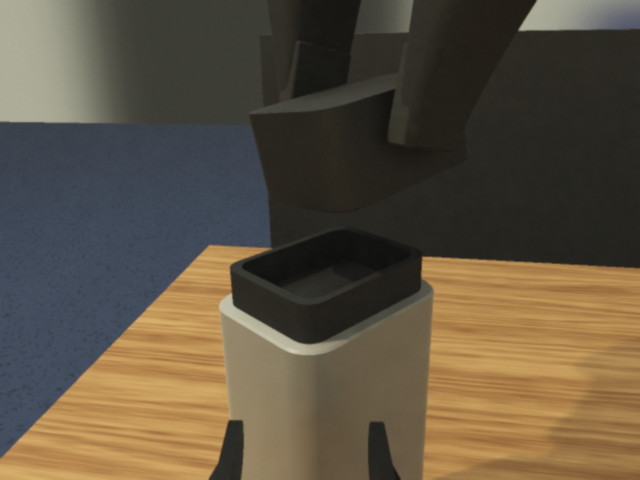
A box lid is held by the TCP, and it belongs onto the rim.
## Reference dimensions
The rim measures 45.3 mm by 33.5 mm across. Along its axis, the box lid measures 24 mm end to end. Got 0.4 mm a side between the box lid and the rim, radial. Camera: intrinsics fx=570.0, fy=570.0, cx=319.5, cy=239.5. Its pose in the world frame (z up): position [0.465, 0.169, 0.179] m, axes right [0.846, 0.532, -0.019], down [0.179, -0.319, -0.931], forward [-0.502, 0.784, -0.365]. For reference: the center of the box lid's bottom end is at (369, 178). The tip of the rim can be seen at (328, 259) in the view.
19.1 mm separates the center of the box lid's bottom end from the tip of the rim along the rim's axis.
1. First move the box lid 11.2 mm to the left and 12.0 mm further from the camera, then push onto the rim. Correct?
Not yet. That move goes the wrong way. Tilt the box lid's top 11° to the right, pivoting on its leading end. Turn it 5° anticlockwise, as seen from its top. Shift the box lid 11.2 mm to the left and 12.0 mm nearer to the camera. Then slide it straight on.

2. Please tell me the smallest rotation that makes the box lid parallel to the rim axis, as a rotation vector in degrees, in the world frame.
[-4, 10, 0]

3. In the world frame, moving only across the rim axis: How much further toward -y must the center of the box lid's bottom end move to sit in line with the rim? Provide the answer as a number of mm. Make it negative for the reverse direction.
16.0

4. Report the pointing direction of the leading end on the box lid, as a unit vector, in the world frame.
[0.17, 0.07, -0.98]

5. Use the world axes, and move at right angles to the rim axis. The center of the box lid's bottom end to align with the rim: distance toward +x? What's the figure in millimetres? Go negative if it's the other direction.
-3.8
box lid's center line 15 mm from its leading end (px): (359, 124)
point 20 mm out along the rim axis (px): (326, 187)
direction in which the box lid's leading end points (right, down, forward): [0.20, 0.92, 0.33]
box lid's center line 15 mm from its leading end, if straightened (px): (369, 123)
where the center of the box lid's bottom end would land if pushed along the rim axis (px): (368, 242)
